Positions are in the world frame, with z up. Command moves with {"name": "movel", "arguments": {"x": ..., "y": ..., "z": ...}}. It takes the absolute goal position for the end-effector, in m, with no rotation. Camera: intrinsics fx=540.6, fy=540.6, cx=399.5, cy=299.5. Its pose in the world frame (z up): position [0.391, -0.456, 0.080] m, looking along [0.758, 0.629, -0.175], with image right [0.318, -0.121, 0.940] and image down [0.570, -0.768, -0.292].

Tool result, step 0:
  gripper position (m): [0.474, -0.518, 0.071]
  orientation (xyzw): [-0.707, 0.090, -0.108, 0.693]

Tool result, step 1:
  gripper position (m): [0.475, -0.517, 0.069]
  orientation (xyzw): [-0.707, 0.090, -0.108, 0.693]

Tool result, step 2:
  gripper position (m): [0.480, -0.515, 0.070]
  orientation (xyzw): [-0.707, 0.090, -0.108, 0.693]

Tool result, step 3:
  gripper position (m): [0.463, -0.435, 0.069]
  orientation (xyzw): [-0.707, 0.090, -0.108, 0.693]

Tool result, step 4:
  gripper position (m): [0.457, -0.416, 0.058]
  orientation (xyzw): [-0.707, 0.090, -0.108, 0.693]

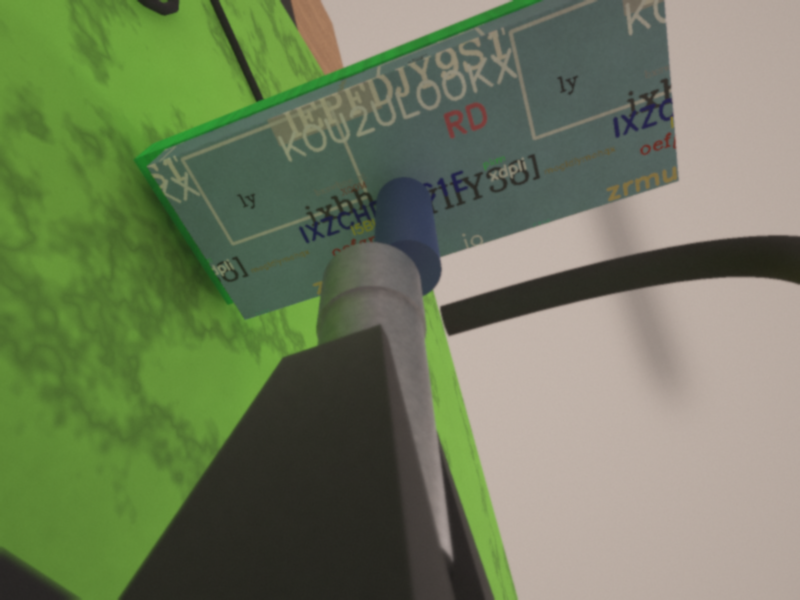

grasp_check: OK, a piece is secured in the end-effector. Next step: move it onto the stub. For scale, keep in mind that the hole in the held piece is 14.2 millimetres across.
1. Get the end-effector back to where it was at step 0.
{"name": "movel", "arguments": {"x": 0.474, "y": -0.518, "z": 0.071}}
